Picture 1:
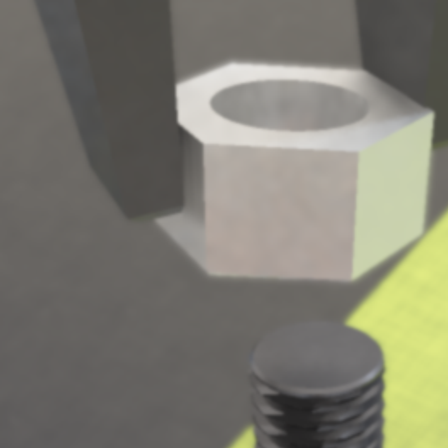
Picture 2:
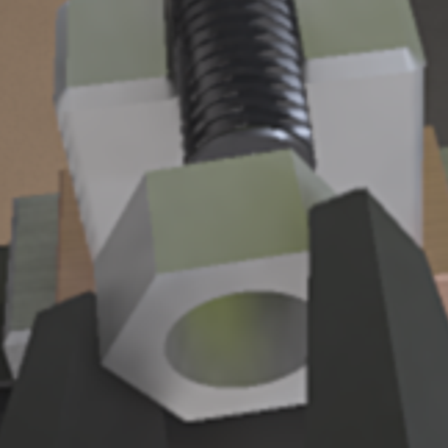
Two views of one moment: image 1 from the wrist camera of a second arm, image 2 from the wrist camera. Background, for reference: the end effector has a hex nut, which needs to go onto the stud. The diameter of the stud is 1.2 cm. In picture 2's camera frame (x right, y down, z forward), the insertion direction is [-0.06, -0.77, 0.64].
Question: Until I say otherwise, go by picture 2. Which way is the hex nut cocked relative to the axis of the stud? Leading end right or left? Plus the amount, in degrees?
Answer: Left, 3°
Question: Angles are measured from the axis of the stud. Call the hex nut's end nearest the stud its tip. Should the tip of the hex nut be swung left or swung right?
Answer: It should be swung right.
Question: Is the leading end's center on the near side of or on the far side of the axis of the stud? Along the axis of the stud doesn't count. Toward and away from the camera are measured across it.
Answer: Near side
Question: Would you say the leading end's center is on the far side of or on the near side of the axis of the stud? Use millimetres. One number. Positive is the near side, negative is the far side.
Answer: 3.9
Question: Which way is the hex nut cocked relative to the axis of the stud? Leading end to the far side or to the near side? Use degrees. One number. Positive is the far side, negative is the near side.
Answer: 3
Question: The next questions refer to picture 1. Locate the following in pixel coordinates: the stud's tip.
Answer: (317, 353)
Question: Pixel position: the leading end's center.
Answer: (287, 229)
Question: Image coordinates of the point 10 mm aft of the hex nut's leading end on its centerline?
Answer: (290, 106)
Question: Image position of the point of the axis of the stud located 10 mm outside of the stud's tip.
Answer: (314, 245)
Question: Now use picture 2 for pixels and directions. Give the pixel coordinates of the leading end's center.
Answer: (228, 238)
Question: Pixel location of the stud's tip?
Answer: (251, 175)
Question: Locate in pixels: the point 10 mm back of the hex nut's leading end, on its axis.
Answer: (245, 339)
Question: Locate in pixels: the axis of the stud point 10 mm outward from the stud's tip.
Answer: (262, 269)
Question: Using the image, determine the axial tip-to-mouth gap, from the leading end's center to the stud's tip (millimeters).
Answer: 9.4 mm
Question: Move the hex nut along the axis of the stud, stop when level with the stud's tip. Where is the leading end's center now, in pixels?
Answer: (220, 149)
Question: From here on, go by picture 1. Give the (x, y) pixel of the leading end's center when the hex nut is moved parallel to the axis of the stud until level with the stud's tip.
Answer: (291, 329)
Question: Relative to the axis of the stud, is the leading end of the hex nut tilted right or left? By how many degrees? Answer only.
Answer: Left, 3°
